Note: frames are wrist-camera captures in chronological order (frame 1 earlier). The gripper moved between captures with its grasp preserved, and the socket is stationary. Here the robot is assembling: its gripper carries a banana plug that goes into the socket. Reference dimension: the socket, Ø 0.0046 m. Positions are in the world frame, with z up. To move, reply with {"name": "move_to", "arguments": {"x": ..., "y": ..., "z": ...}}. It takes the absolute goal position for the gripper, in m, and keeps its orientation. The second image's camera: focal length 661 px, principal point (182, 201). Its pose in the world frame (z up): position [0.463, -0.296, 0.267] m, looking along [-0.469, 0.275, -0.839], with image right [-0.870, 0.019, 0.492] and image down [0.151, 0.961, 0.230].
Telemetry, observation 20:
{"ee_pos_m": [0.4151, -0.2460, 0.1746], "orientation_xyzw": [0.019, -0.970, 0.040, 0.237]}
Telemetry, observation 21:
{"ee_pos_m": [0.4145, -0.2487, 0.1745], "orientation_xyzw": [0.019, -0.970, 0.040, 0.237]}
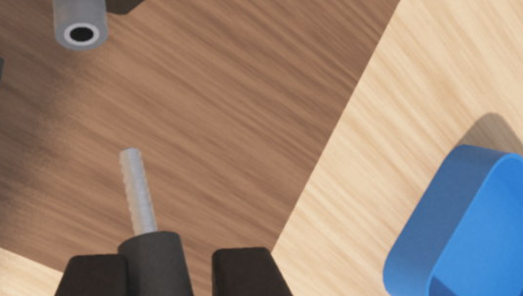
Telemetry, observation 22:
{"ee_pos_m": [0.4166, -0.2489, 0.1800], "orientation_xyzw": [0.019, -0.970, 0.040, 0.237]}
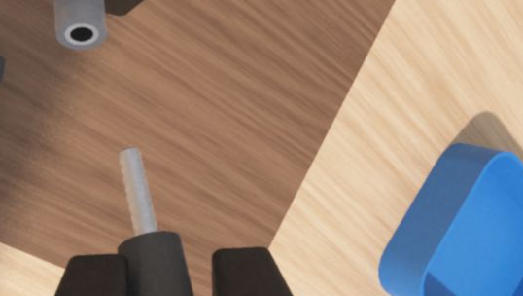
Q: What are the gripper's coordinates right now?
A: [0.4166, -0.2489, 0.1800]

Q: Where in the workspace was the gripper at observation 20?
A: [0.4151, -0.2460, 0.1746]
